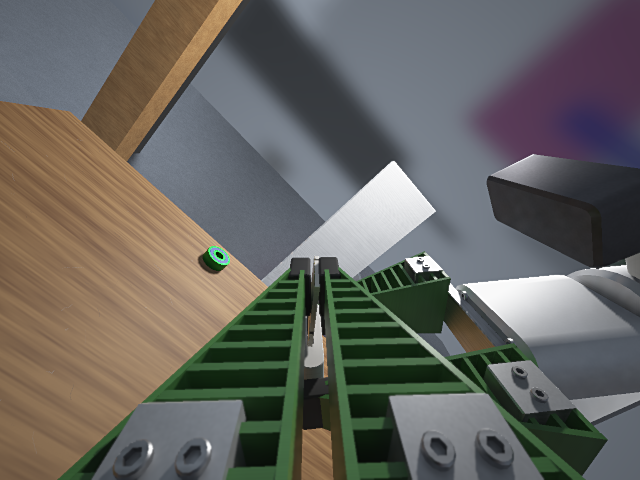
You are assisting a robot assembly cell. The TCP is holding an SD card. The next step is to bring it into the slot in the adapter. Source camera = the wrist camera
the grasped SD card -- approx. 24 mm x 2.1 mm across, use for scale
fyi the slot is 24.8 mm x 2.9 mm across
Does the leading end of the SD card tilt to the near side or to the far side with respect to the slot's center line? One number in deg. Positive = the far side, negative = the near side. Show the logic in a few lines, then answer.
If it were straight, the SD card would be seen about 47° from end-on
It's seen about 46° from end-on
Its back end leans 47 - 46 = 1° to the near side, so its leading end points to the far side
=> 1
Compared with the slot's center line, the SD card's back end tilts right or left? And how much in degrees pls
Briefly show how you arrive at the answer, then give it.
Leading end at [310, 326]
30 mm back along its center line: [316, 273]
If it were straight, that would be at [308, 272]
The difference has a component of 7.3 px right
At about 2.35 px/mm, that's 7.3 / 2.35 = 3.1 mm
Its back end leans asin(3.1 / 30) = 6° that way, so its leading end points left
=> Right, 6°
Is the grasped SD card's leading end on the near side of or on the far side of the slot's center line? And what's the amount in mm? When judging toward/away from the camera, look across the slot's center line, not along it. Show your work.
Leading end at [310, 326], slot at [309, 323]
Gap along the axis ≈ 1.5 mm
Pushed straight in, it lands at [310, 328]
Its miss has a component of 4.9 px to the near side
Scale that way ≈ 1.5 px/mm
Offset = 4.9 / 1.5 = 3.3 mm
=> Near side, 3.3 mm
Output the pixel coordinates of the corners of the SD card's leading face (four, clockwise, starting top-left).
[308, 309], [312, 309], [312, 347], [307, 346]
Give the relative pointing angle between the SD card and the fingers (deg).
89°
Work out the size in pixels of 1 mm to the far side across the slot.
1.5
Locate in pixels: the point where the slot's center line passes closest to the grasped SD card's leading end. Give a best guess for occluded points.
[309, 321]
